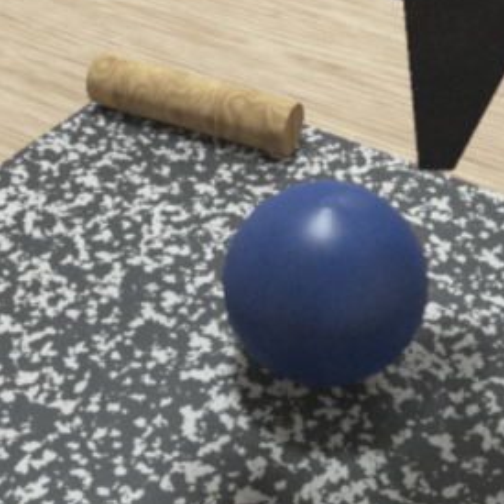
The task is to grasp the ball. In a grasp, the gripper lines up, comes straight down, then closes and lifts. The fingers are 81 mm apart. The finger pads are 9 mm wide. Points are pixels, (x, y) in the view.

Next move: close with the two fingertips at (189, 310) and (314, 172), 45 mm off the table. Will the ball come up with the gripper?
No
